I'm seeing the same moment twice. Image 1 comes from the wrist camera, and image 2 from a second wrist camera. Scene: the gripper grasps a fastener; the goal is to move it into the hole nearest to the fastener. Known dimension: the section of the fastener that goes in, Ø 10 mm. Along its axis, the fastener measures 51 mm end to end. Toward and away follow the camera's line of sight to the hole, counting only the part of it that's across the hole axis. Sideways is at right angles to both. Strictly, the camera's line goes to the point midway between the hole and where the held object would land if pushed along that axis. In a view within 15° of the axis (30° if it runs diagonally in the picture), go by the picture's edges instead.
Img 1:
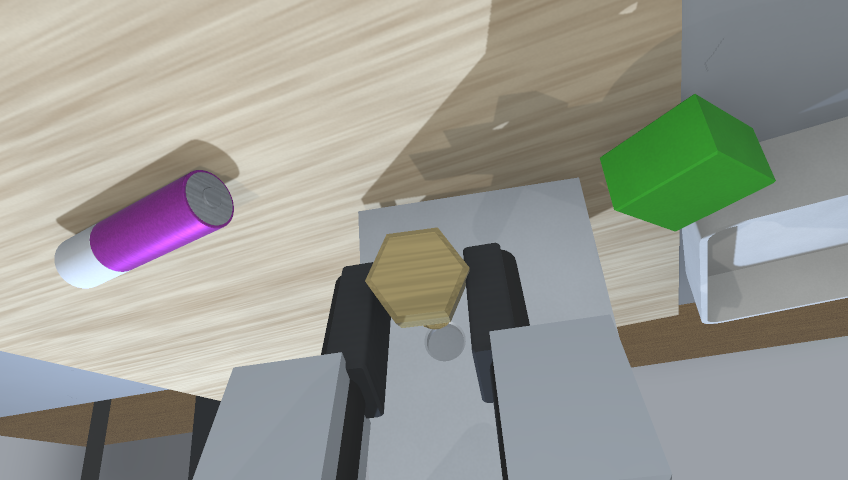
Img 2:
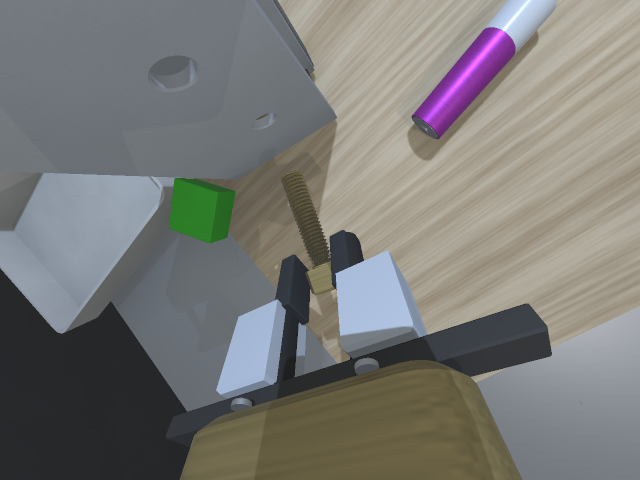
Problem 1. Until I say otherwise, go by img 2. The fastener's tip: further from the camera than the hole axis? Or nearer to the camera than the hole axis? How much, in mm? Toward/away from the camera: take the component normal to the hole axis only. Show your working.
Img 2: leading end at [291, 175], hole at [264, 121]
Img 1: leading end at [434, 310], hole at [444, 340]
Let g be the gap along the axis, d the offset away from img 2's camera, and s the offset to the right in img 2
s ≈ -0.1 mm
In img 2 it looks 23.1 mm out along the axis: 0.93 g + 0.38 d = 23.1
In img 1 it looks 8.0 mm out along the axis: 0.3 g + 0.8 d + 0.51 s = 8.0
Solving: g = 24.5 mm, d = 0.9 mm
Answer: Further, 0.9 mm
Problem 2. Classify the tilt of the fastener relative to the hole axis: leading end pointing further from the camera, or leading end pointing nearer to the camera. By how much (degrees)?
Further, 11°
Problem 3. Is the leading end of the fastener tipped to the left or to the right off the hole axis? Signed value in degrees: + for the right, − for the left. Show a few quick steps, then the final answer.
Leading end at [291, 175]
50 mm back along its center line: [331, 287]
If it were straight, that would be at [342, 278]
The difference has a component of 12.8 px to the left
At about 2.36 px/mm, that's 12.8 / 2.36 = 5.4 mm
Its tail end leans asin(5.4 / 50) = 6° that way, so its leading end points to the right
Answer: 6
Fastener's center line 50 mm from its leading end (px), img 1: [416, 274]
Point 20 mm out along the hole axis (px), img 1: [436, 319]
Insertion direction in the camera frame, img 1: [0.15, 0.43, 0.89]
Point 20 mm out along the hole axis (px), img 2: [286, 165]
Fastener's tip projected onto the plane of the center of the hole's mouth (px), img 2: [264, 122]
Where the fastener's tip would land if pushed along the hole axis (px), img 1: [445, 338]
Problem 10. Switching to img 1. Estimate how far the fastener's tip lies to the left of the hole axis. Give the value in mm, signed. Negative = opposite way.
-0.5
